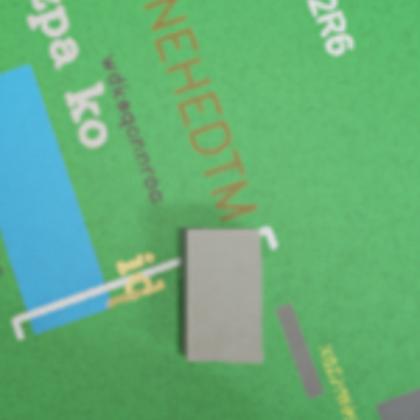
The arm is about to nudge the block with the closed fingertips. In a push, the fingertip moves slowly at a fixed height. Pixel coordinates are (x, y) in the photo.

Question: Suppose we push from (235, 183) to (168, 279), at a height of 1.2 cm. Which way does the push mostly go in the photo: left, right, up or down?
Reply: down

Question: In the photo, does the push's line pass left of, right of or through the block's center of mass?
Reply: Left of it

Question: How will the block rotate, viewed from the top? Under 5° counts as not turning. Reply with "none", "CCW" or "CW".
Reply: CCW
